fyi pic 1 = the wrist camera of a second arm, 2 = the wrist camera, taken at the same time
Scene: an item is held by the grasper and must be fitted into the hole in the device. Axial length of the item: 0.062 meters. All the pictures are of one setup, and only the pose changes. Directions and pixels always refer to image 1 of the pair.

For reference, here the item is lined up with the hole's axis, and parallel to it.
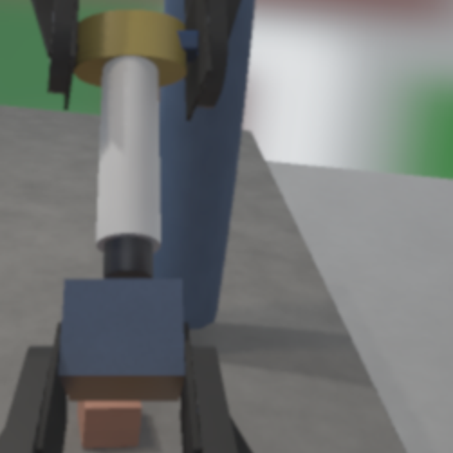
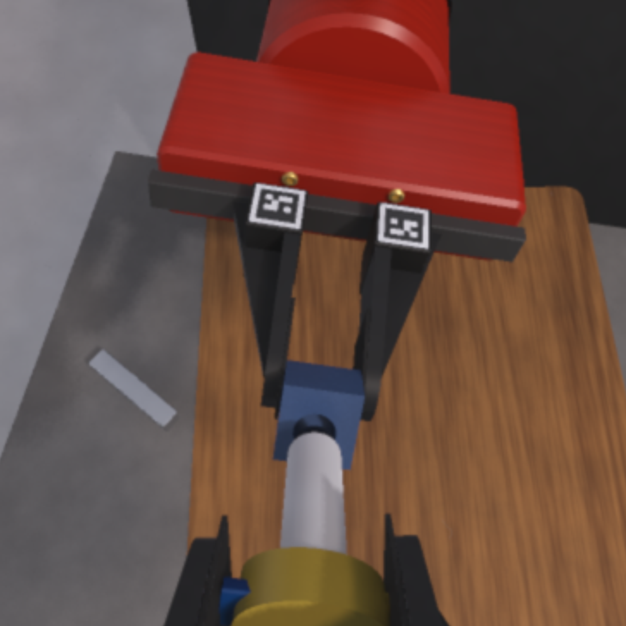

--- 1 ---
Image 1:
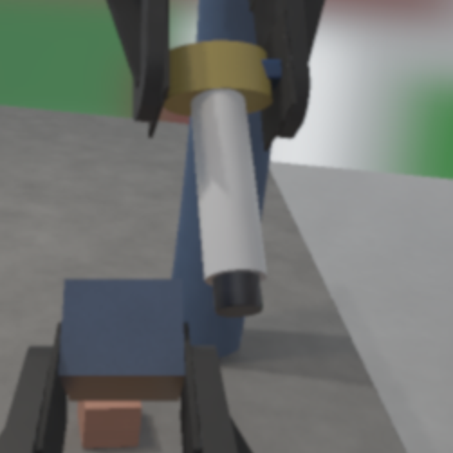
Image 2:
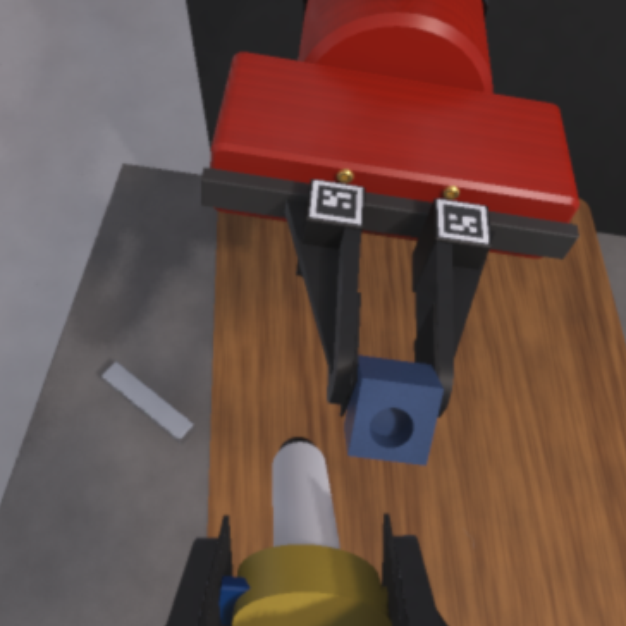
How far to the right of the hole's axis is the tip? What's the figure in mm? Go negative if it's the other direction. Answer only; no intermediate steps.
21
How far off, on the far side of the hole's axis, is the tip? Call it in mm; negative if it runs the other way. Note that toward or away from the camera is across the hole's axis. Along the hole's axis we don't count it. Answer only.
11
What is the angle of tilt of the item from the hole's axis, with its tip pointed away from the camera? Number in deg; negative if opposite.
3
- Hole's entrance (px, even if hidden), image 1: (127, 301)
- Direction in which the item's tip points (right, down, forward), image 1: [0.03, 0.87, -0.50]
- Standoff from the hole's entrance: 1 mm
